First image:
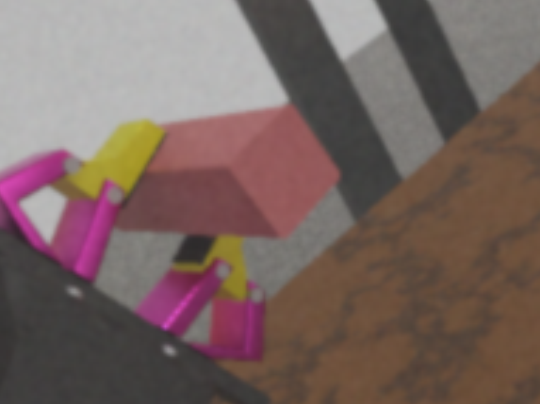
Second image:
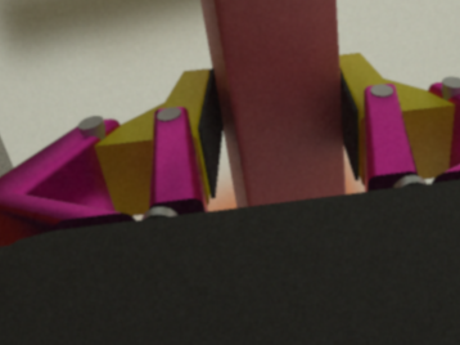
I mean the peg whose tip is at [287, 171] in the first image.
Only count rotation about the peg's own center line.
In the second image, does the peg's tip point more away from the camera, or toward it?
Away
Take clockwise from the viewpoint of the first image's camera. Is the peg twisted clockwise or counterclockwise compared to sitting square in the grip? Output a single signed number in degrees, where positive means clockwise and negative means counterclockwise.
15.6
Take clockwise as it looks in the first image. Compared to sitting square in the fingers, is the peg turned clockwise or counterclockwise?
Clockwise
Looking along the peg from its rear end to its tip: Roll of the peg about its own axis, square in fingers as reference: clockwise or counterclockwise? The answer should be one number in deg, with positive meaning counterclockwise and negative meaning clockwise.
15.6
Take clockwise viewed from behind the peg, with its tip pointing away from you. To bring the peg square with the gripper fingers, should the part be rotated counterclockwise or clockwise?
Clockwise
